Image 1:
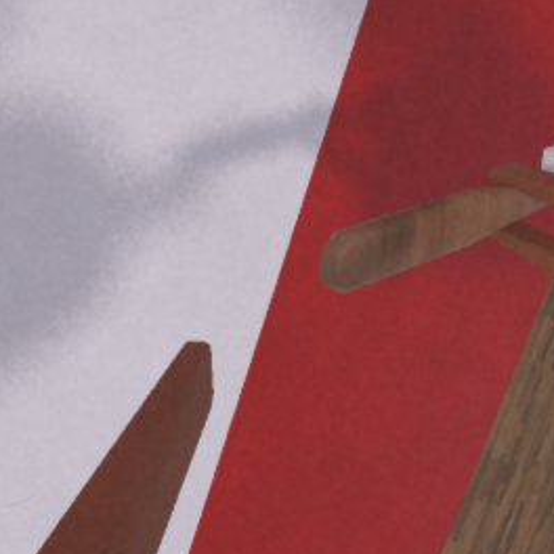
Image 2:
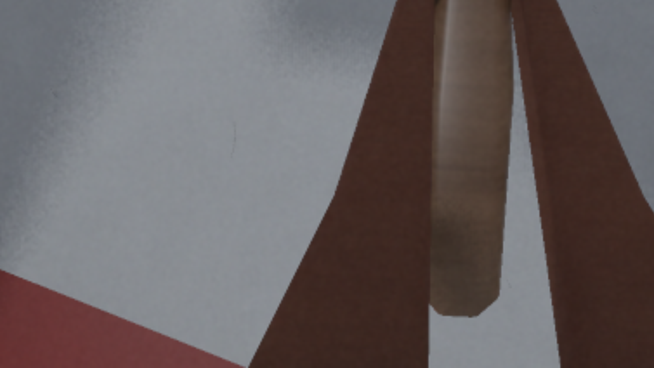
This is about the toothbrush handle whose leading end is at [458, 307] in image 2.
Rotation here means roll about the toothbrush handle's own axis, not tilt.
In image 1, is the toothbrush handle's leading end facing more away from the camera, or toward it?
toward
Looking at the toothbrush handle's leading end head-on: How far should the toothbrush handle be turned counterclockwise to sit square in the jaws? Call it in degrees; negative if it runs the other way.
-2.2
